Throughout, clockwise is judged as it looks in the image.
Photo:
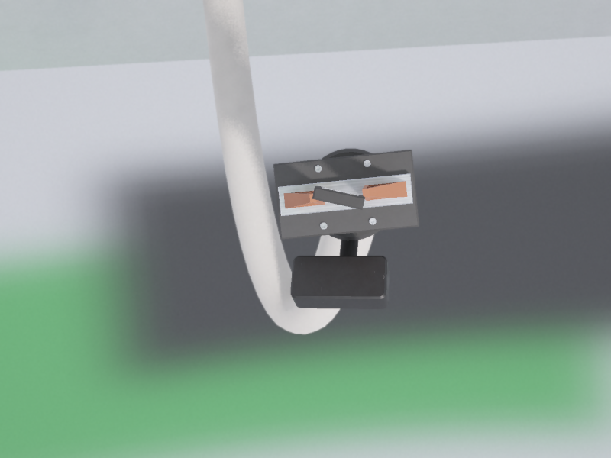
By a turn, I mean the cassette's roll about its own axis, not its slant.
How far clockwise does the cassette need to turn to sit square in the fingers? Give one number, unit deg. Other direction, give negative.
-18
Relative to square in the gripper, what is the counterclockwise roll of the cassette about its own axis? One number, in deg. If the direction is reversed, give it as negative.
-18
